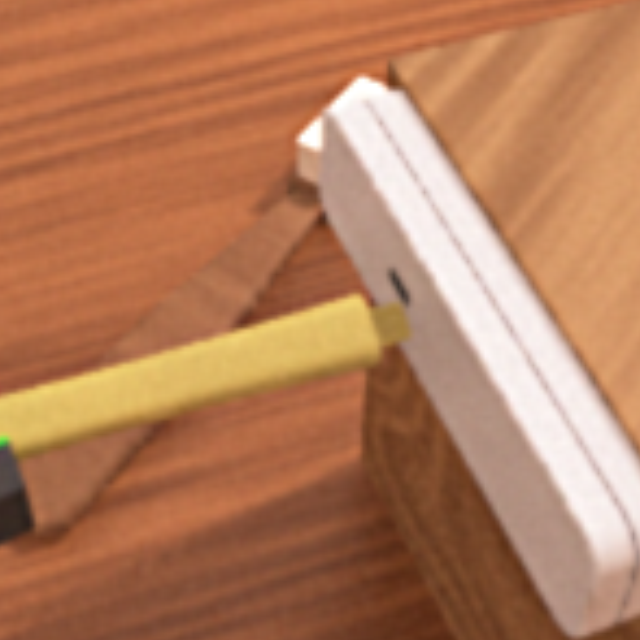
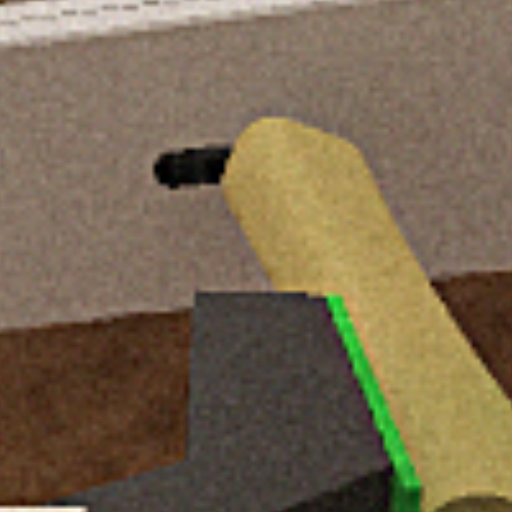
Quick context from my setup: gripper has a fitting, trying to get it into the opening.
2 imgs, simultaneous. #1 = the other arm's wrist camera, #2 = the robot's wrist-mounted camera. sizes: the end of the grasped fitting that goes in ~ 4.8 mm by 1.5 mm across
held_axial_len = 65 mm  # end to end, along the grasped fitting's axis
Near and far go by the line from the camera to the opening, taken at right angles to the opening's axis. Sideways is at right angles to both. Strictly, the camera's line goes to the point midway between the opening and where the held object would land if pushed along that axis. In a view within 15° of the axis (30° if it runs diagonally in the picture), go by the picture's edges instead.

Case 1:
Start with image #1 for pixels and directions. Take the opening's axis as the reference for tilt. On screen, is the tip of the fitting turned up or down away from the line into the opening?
down
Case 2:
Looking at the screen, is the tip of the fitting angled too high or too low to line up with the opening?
Too low
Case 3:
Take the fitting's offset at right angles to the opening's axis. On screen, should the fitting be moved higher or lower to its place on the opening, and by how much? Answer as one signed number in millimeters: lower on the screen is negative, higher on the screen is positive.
+3.9 mm
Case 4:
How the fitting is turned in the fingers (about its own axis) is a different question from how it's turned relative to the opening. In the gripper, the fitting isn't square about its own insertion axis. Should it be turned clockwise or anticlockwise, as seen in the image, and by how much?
anticlockwise, 18°
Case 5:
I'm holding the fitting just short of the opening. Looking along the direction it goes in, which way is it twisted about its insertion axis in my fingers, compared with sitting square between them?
Clockwise
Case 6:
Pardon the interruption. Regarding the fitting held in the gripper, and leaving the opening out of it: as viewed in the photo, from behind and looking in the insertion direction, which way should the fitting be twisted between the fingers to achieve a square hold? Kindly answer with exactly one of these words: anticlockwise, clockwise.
anticlockwise
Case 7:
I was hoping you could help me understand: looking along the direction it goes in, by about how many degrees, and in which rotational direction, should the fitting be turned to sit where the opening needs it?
27° counterclockwise
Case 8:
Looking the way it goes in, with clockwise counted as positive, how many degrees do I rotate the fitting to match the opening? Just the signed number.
-27
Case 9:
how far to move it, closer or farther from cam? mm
farther, 3.4 mm
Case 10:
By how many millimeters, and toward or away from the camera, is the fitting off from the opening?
3.4 mm toward the camera.
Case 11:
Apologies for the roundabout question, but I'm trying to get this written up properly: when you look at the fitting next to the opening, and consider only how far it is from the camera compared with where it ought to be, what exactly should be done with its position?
Move it farther from the camera
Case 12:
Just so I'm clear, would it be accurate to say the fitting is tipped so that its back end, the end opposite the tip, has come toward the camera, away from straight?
Yes
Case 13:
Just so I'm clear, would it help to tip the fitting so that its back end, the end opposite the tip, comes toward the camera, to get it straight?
No
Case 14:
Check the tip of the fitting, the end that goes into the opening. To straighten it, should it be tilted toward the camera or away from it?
Toward the camera
